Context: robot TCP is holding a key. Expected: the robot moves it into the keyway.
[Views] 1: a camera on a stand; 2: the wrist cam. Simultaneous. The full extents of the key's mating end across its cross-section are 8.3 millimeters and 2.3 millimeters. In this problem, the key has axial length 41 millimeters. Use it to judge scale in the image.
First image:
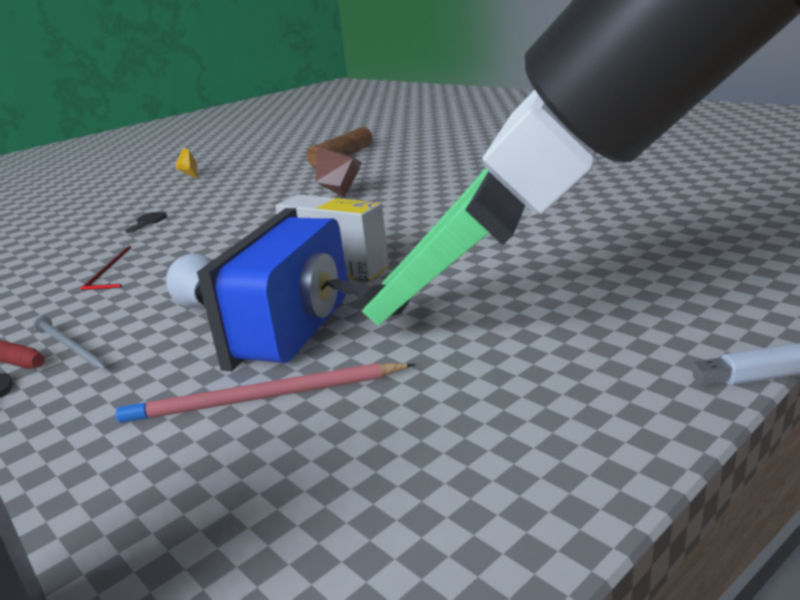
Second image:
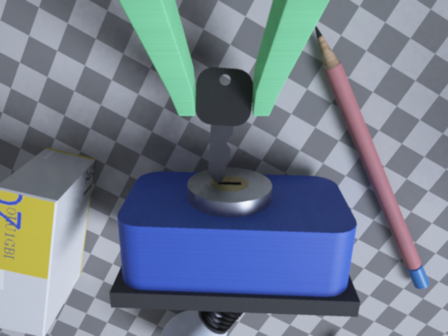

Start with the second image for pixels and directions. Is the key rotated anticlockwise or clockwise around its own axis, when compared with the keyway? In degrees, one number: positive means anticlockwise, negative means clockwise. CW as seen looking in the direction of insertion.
2
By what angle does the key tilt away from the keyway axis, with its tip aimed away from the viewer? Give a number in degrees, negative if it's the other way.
-12
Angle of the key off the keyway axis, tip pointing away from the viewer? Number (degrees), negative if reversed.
-12
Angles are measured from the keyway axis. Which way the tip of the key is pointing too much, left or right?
It points too much to the left.
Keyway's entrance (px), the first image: (324, 285)
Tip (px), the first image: (328, 282)
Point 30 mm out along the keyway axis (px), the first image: (381, 288)
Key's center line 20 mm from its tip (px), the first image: (365, 293)
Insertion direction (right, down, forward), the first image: [-0.94, -0.06, 0.33]
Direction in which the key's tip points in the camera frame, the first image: [-0.93, -0.27, 0.26]
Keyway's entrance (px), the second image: (229, 183)
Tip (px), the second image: (218, 181)
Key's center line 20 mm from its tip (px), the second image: (222, 128)
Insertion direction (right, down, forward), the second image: [-0.02, 0.93, 0.38]
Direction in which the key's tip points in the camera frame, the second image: [-0.06, 0.98, 0.17]
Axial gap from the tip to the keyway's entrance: 0.5 mm
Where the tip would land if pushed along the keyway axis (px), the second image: (218, 182)
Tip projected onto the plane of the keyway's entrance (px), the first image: (328, 282)
